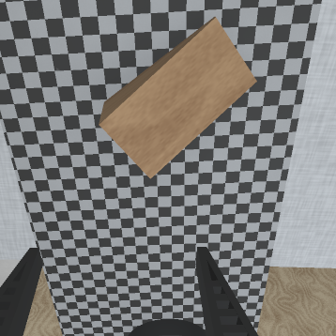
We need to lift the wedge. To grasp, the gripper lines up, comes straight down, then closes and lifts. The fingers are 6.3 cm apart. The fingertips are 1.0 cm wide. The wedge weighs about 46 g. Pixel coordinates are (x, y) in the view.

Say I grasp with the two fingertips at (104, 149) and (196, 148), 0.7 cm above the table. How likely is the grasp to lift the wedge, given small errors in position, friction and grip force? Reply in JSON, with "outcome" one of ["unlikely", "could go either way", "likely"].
{"outcome": "unlikely"}
